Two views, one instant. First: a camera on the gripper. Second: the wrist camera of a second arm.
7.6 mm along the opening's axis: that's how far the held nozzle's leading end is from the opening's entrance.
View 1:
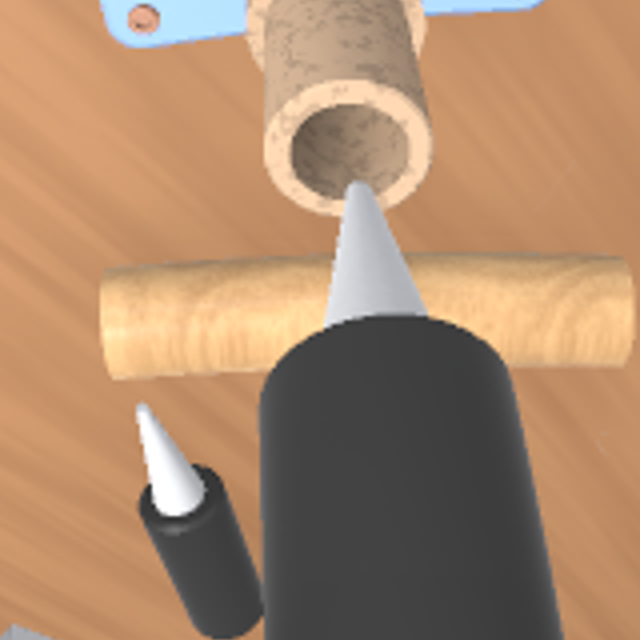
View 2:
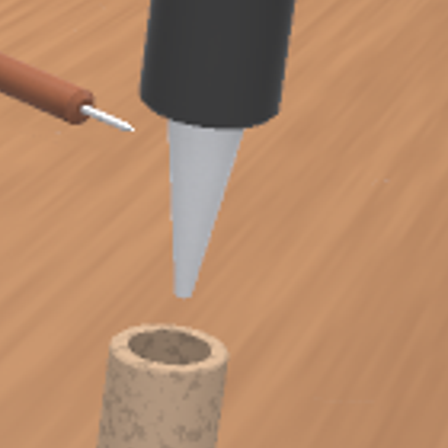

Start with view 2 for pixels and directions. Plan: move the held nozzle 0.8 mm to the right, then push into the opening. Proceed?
Not yet. That move goes the wrong way. Move the held nozzle 0.8 mm to the left. Then slide it straight in.
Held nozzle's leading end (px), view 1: (359, 191)
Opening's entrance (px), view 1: (349, 153)
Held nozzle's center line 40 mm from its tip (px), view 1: (402, 539)
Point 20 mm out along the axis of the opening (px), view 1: (362, 281)
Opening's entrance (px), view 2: (169, 347)
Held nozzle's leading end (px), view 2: (183, 295)
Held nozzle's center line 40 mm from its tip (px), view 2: (221, 13)
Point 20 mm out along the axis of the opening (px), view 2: (188, 208)
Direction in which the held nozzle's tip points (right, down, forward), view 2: [-0.16, 0.96, 0.22]
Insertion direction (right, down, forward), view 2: [-0.16, 0.97, 0.20]
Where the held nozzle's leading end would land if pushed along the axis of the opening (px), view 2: (176, 347)
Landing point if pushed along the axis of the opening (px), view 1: (354, 147)
